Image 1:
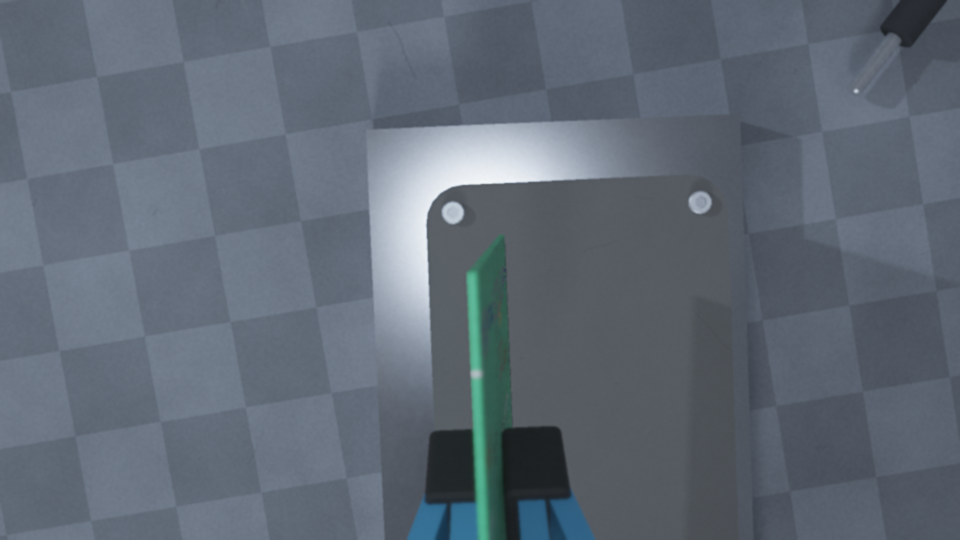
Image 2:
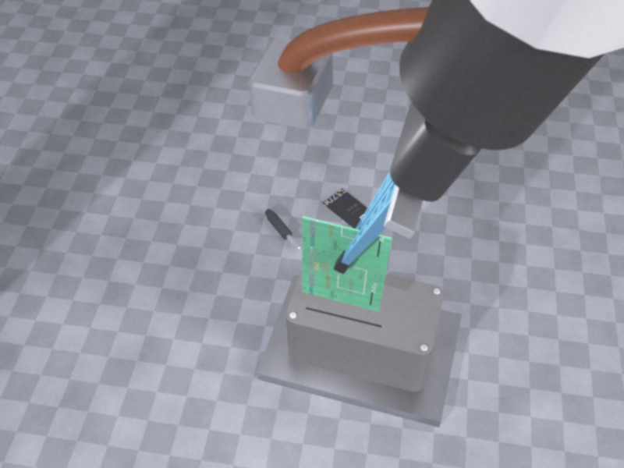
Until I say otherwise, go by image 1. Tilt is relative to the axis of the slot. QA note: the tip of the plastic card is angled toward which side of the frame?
Right

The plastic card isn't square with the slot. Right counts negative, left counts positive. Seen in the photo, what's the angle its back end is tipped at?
2.6°

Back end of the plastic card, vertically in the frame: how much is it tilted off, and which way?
2.1°, down

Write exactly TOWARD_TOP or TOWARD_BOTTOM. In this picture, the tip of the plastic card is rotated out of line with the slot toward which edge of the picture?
TOWARD_TOP

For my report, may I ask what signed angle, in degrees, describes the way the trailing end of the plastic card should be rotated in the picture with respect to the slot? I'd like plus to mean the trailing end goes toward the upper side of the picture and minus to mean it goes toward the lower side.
+2.1°

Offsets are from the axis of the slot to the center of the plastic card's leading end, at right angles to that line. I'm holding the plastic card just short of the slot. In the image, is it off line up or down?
up

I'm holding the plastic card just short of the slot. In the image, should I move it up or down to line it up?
down
